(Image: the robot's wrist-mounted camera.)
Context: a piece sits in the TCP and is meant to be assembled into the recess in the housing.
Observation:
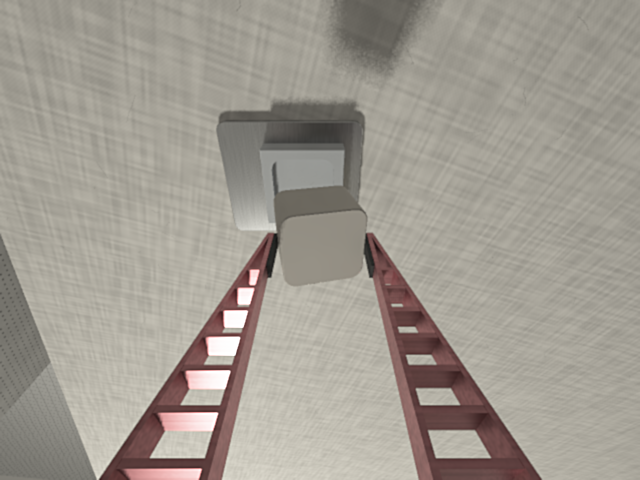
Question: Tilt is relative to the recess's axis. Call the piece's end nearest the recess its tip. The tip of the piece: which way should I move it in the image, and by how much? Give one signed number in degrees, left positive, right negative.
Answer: -13.0°
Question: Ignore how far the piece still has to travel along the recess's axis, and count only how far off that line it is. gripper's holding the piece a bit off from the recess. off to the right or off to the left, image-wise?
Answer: to the right
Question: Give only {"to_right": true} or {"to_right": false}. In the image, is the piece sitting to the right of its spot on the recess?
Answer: {"to_right": true}
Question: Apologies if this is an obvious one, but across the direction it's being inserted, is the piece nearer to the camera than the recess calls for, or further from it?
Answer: nearer
